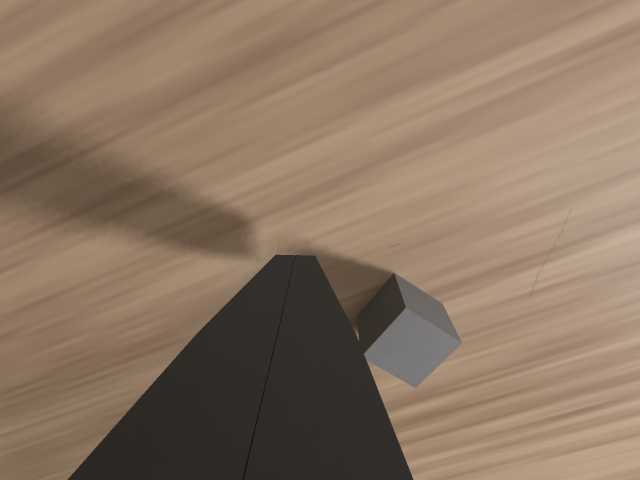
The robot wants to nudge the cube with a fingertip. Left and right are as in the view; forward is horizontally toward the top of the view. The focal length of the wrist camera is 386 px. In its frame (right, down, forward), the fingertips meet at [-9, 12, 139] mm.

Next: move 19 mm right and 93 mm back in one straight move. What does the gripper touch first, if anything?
Nothing

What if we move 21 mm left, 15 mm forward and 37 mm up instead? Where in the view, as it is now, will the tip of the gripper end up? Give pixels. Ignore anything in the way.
[204, 290]

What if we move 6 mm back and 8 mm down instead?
[297, 278]
